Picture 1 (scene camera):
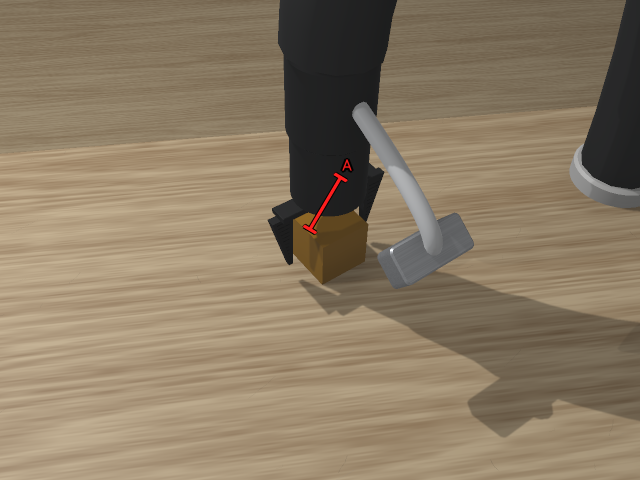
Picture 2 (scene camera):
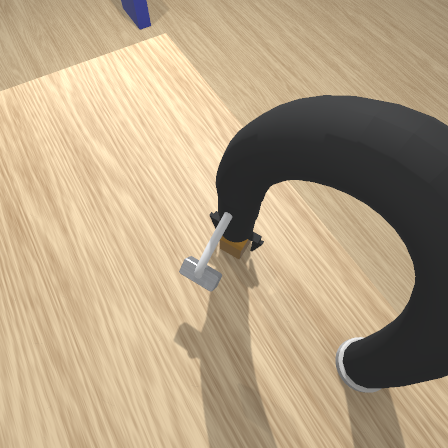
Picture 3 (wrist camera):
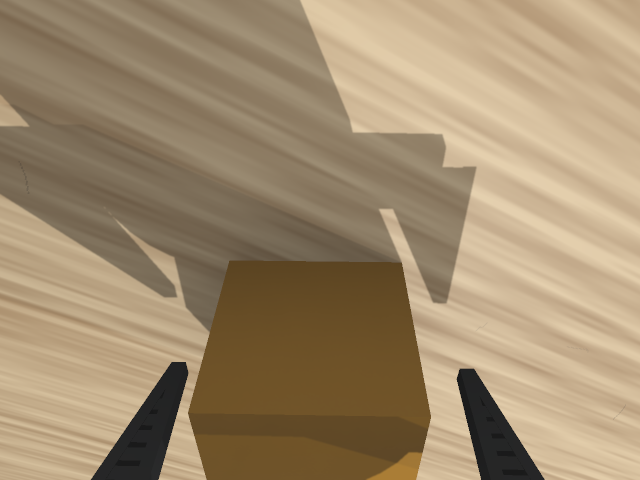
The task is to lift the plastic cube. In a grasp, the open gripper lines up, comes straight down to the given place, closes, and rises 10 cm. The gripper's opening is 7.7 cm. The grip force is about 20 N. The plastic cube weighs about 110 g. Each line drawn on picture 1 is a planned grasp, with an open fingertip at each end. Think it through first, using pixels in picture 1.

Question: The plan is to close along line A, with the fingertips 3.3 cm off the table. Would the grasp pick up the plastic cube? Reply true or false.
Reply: Open fingertips: (309, 229) and (340, 177)
Way in: a finger hits the plastic cube at (305, 218).
Answer: false
